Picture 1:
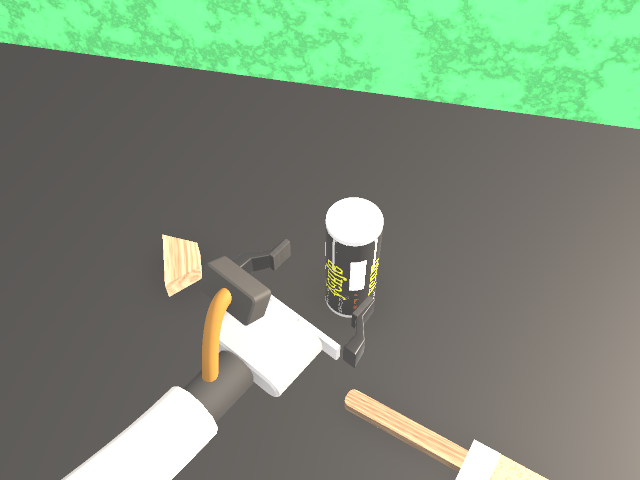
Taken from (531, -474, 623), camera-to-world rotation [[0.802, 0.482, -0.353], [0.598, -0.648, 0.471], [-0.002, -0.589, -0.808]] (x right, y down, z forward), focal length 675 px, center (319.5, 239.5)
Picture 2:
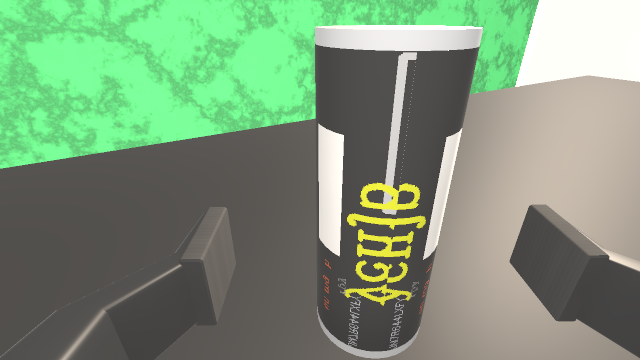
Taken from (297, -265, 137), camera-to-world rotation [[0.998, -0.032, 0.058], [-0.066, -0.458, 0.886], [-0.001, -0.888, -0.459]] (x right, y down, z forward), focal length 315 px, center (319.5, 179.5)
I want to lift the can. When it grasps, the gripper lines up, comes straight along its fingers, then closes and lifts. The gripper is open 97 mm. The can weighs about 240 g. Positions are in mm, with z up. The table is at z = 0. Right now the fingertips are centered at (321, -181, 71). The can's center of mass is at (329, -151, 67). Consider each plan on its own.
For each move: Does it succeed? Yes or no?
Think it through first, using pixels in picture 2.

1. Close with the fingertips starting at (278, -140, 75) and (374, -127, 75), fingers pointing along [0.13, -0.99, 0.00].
Open fingertips: (258, 174) and (458, 157)
Their height above the table: 75 mm
Way in: clear.
The fingers overlap it by 9 mm from their tips.
They meet a corner or a slope.
That's too steep for friction to hold.
Answer: No

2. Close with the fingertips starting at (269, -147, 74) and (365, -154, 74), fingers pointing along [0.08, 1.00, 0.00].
Open fingertips: (234, 185) and (467, 187)
Their height above the table: 74 mm
Way in: clear.
The fingers overlap it by 26 mm from their tips.
Width at the pads: 52 mm
Once gripped, the pads press on it head-on.
Weight: about 240 g
Center of mass: (378, 200)
The pads can hold that.
Answer: Yes

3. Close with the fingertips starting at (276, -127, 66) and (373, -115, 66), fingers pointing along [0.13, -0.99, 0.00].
Open fingertips: (259, 180) and (441, 164)
Their height above the table: 66 mm
Way in: clear.
Between the pads: nothing. They close 4 mm short of it.
Answer: No
